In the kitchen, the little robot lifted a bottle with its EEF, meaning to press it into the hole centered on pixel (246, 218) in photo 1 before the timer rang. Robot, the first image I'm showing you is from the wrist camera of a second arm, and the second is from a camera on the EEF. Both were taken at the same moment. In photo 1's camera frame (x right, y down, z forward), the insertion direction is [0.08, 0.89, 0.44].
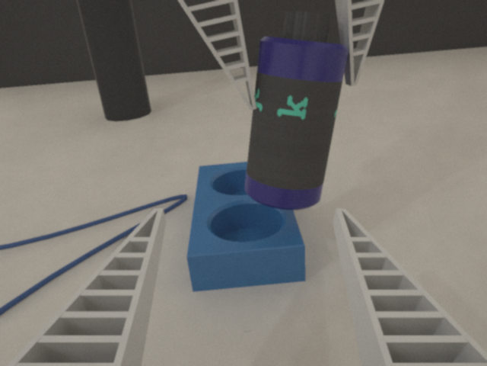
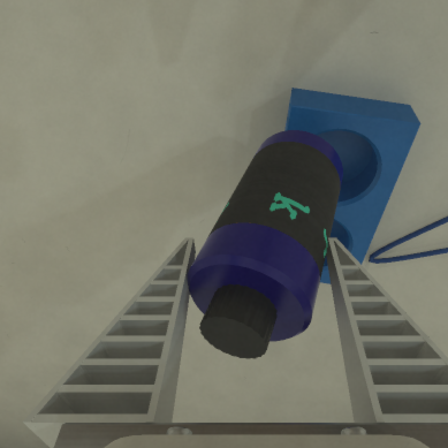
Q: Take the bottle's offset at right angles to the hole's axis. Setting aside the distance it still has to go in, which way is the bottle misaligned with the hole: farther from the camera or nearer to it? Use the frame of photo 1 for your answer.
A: Nearer
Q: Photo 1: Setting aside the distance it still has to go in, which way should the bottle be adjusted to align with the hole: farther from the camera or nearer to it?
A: Farther
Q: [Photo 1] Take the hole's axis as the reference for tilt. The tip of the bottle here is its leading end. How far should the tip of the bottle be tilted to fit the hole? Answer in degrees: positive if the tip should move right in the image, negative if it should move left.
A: +10.0°
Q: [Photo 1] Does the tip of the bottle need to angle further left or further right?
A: Further right
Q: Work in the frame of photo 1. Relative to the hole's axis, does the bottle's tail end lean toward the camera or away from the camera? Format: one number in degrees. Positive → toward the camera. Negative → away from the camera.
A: -4.8
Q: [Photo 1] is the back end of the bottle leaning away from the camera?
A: yes
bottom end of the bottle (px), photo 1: (281, 195)
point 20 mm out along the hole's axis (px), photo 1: (243, 189)
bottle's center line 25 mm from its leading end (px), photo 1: (288, 152)
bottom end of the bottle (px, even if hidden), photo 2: (298, 168)
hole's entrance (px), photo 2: (334, 170)
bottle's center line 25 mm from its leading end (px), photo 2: (286, 200)
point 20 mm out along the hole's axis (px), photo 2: (337, 192)
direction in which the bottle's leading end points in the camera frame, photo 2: [0.30, -0.63, 0.71]
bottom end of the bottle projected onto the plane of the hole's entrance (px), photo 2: (299, 150)
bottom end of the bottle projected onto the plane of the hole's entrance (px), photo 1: (283, 223)
